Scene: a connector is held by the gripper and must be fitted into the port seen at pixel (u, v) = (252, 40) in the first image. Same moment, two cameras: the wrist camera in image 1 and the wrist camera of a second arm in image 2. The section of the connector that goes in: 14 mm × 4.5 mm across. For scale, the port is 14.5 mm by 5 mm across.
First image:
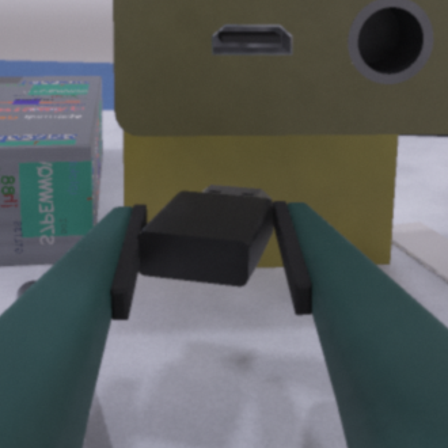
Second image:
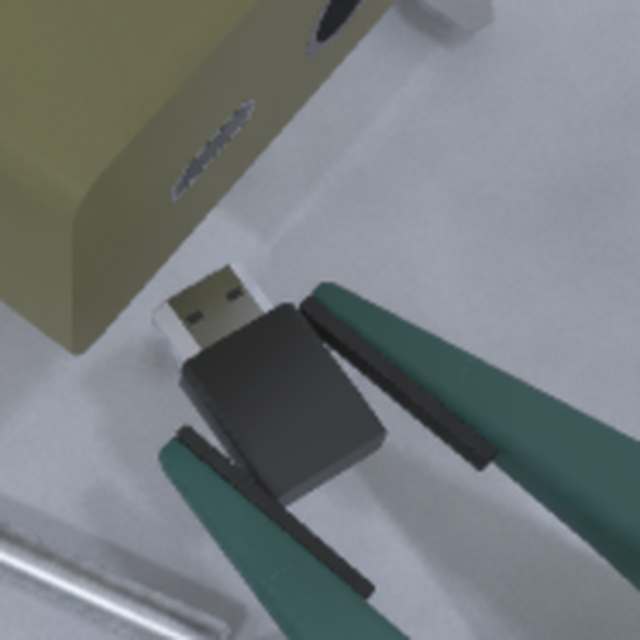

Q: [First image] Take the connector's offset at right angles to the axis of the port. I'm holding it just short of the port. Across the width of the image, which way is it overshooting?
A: To the left.

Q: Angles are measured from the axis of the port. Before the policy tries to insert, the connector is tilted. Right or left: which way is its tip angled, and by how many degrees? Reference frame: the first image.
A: Right, 19 degrees

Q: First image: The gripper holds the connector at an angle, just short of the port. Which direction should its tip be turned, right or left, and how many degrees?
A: Left, 19 degrees

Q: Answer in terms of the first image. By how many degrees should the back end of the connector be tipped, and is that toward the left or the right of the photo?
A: 19°, toward the right.

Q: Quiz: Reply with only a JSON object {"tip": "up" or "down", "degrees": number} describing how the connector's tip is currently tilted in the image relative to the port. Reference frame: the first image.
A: {"tip": "down", "degrees": 2}

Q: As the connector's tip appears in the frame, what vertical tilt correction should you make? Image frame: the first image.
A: Tip tilted up

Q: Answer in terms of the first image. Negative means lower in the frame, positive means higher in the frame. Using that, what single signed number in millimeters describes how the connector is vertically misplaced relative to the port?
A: -29.6 mm

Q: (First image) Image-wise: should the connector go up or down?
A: Up
